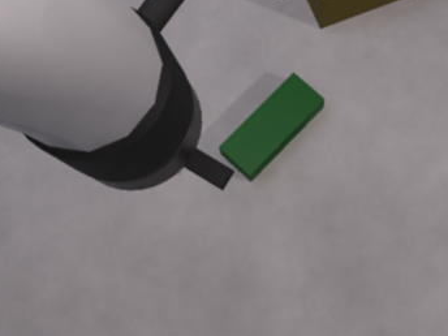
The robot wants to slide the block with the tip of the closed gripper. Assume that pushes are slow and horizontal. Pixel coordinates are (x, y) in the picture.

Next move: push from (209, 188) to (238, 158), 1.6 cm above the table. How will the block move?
It slides along with almost no turn.
